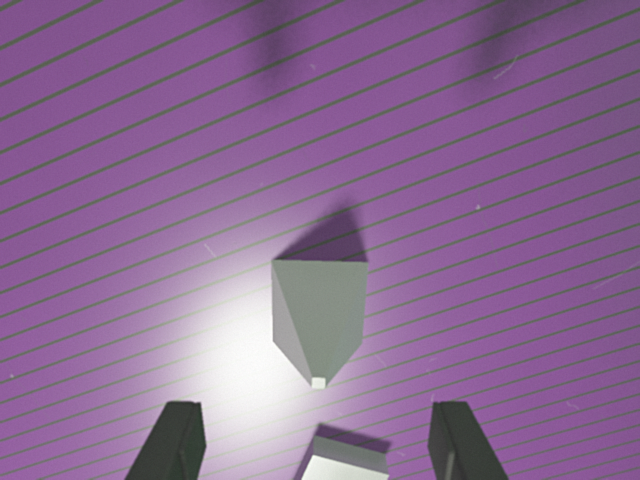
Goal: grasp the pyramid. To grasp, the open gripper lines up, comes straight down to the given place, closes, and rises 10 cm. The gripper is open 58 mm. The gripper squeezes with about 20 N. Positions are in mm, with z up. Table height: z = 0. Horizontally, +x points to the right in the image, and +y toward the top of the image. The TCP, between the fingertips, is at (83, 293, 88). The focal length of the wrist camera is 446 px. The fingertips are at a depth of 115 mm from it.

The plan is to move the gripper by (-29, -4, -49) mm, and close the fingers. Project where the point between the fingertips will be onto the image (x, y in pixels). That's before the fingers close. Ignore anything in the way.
(236, 329)

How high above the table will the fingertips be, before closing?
39 mm

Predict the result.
A finger hits the pyramid on the way in.
